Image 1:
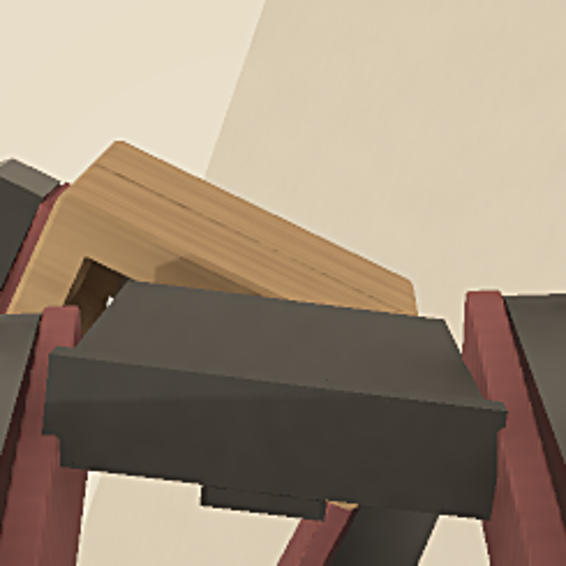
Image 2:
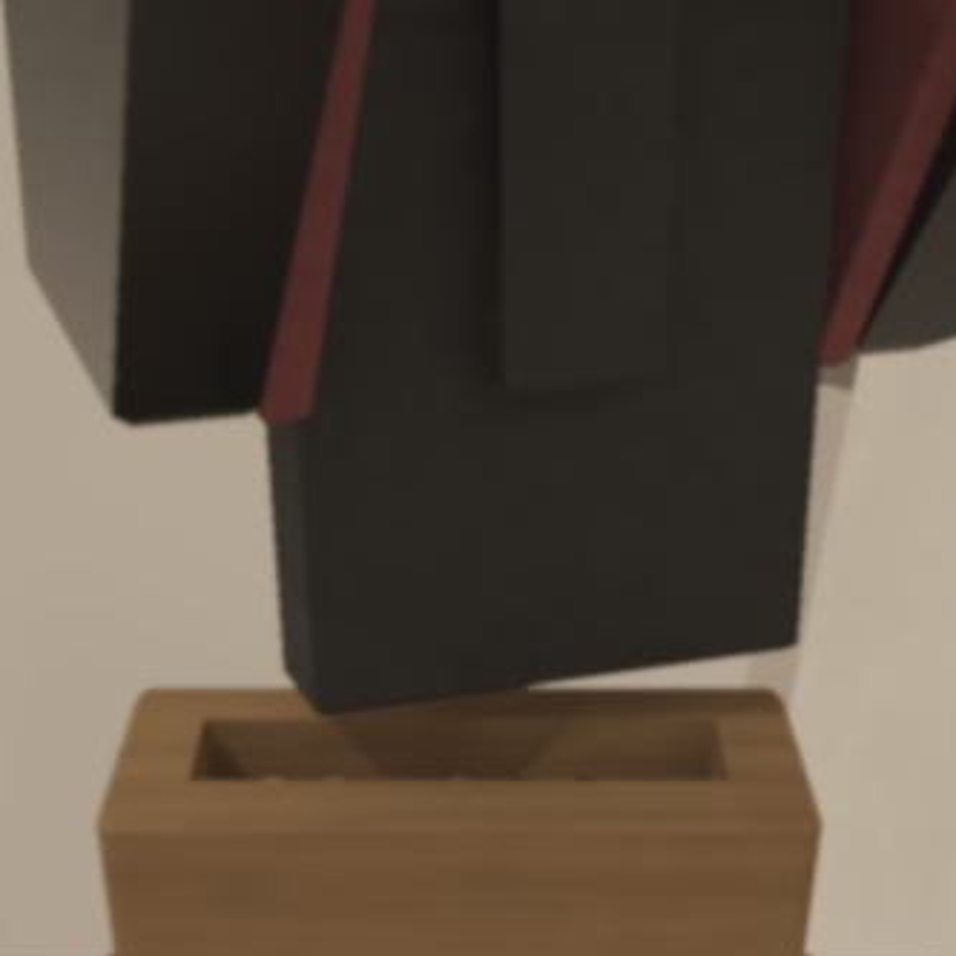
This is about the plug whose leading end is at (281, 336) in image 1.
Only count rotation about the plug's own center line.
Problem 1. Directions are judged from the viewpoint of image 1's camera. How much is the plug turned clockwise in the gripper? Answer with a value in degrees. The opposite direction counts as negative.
+9.1

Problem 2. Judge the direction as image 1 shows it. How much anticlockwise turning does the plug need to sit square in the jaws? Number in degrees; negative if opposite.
+9.1

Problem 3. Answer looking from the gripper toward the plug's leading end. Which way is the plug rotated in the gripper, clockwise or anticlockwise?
clockwise
